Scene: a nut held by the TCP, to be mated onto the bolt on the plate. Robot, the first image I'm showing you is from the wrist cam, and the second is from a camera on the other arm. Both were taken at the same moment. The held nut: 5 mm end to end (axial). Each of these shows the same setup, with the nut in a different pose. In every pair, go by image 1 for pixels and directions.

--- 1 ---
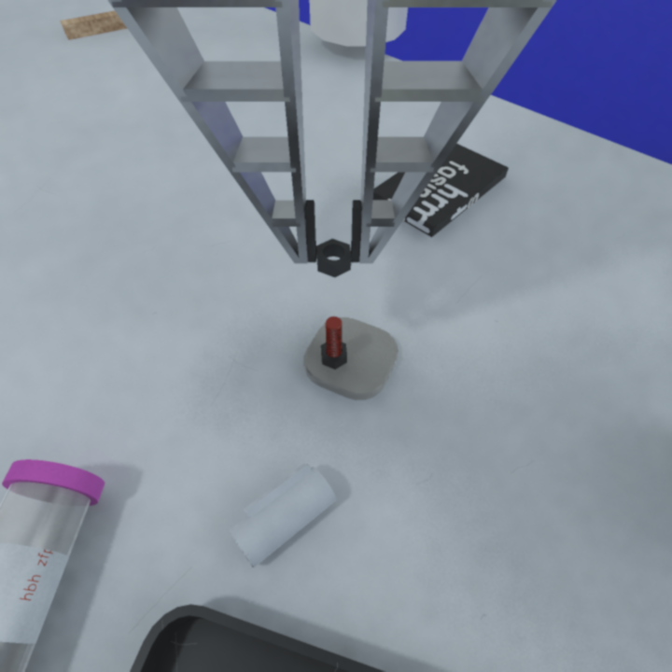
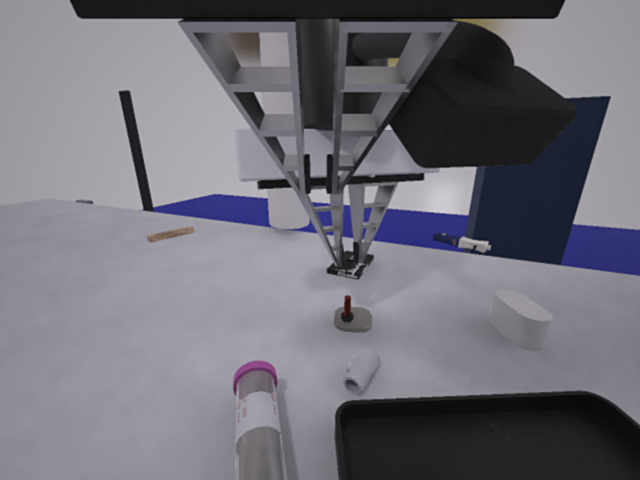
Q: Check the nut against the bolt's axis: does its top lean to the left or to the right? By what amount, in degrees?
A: 1 degree right
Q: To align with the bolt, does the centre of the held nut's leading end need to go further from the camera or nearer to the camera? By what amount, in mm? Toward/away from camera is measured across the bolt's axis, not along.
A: 0 mm
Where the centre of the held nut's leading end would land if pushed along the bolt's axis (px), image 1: (333, 322)
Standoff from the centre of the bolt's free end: 28 mm

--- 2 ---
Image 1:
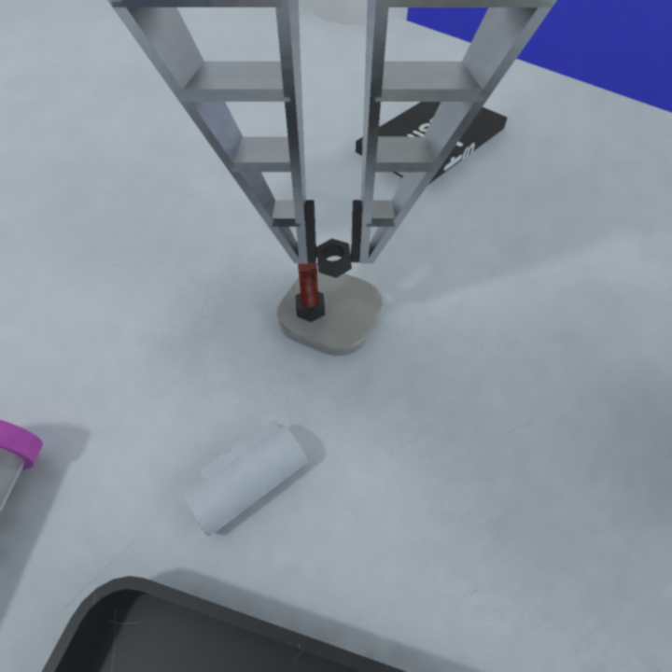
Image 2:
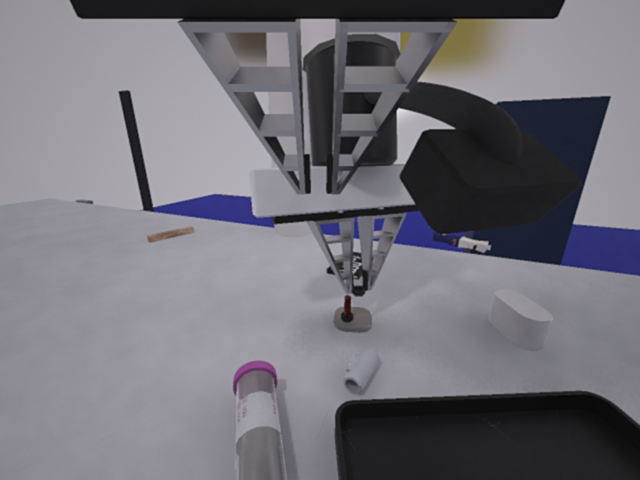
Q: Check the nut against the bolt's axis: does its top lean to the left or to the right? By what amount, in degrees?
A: 4 degrees left
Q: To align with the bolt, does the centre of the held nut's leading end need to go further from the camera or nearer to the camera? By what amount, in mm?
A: 4 mm further
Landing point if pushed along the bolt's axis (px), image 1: (334, 272)
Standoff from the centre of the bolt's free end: 3 mm

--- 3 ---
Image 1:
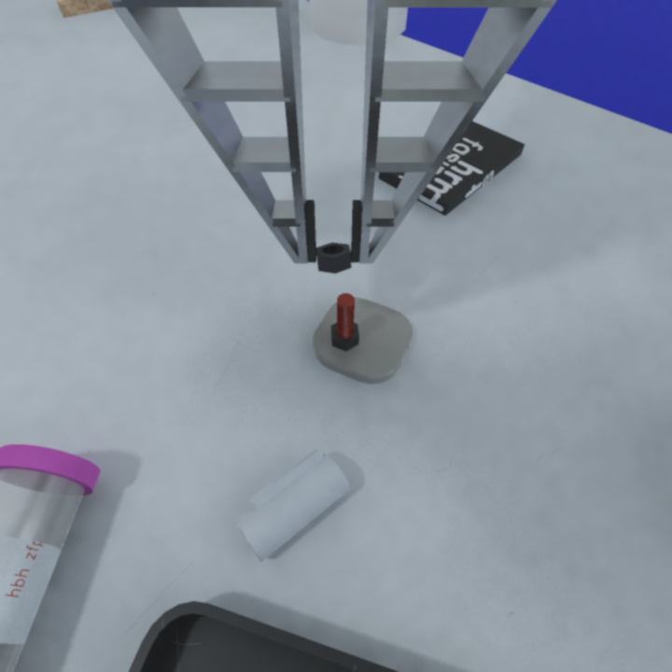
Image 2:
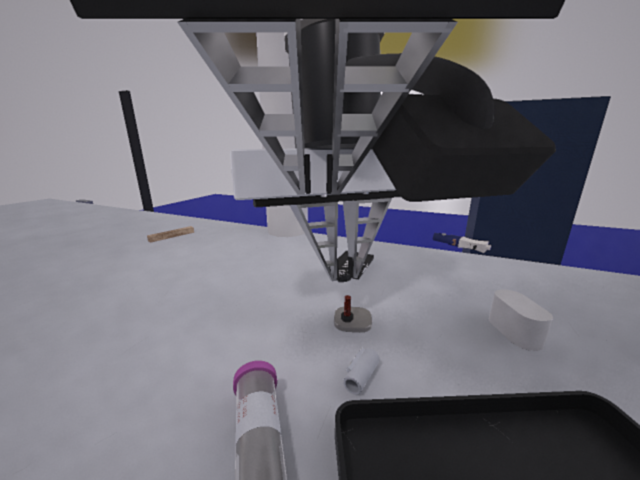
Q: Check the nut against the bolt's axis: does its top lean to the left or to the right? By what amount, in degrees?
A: 5 degrees left
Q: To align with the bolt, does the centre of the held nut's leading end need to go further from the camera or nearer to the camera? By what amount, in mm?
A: 0 mm
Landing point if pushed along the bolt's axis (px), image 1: (334, 300)
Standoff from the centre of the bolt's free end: 15 mm

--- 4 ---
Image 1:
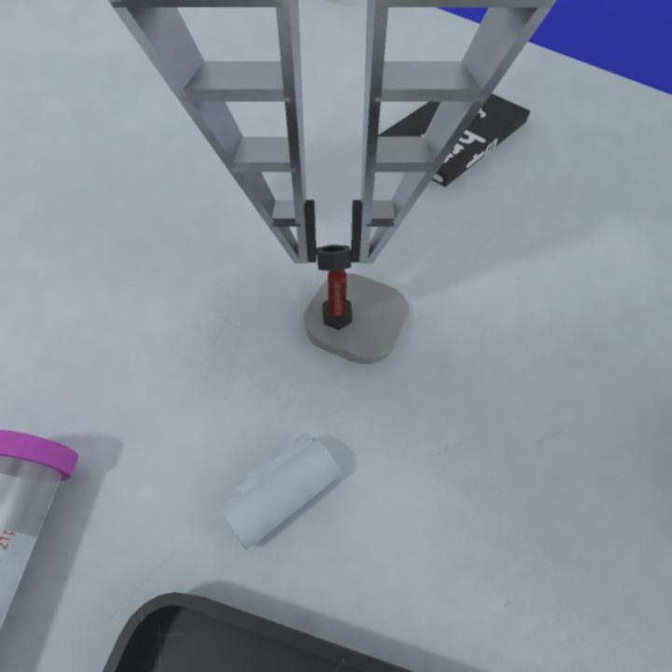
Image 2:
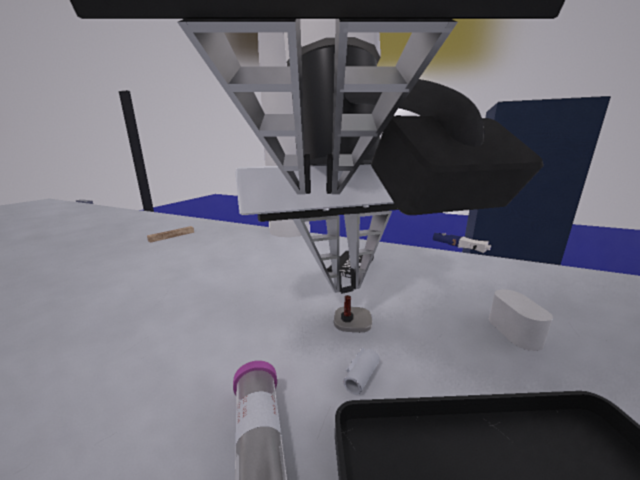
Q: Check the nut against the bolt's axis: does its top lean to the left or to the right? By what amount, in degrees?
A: 3 degrees left
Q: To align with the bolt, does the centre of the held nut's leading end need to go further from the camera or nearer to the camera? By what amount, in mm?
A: 1 mm further
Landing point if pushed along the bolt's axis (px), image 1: (334, 276)
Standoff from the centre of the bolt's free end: 5 mm

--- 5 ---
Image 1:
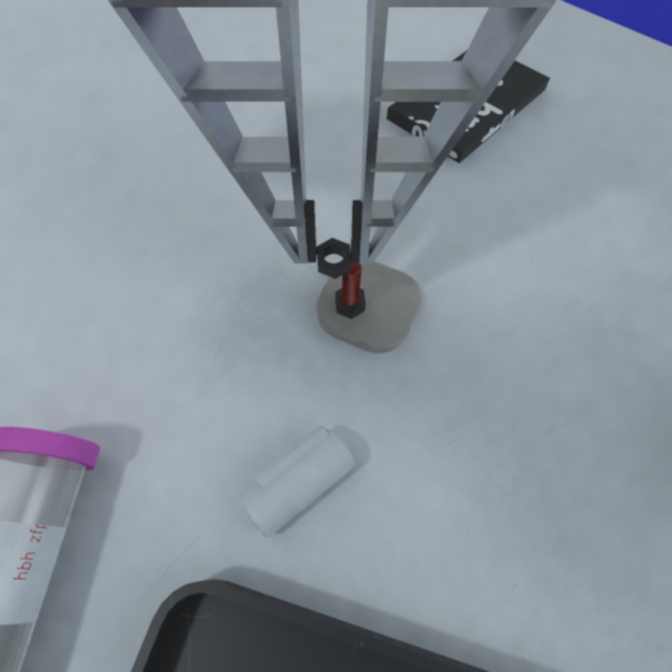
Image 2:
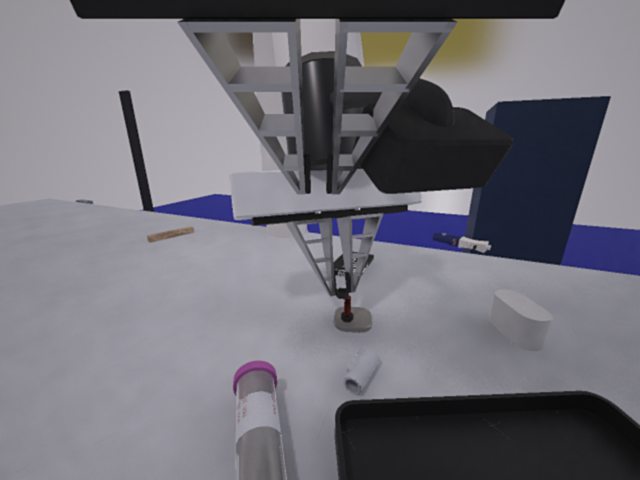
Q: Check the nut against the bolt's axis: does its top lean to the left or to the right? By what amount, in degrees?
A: 0 degrees
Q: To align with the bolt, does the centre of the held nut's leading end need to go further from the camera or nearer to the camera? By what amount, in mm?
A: 0 mm
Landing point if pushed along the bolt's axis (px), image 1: (333, 266)
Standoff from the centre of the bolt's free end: 2 mm

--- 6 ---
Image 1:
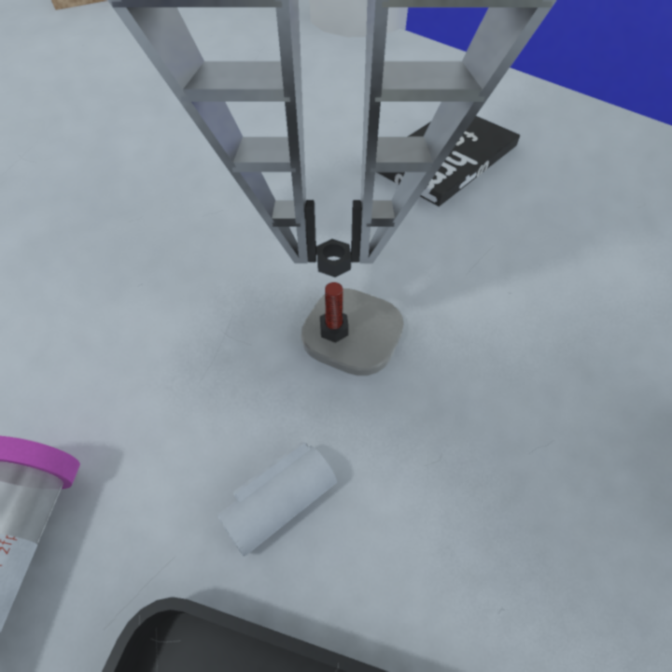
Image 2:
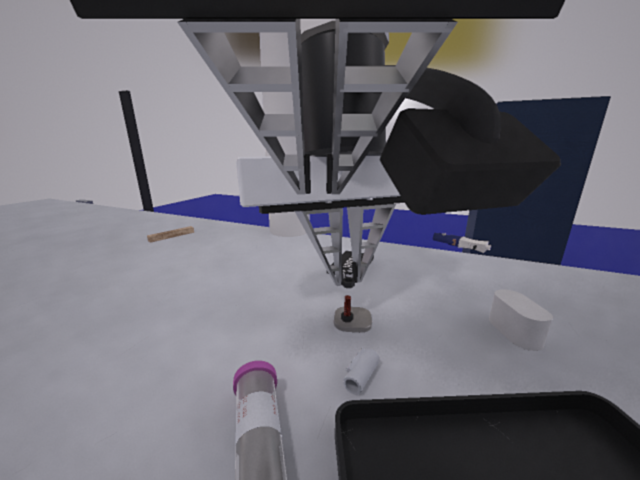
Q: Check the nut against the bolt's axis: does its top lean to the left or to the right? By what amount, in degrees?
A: 0 degrees
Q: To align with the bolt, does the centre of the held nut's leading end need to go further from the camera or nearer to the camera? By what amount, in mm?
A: 0 mm
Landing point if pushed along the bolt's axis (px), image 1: (333, 288)
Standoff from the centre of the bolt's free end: 10 mm
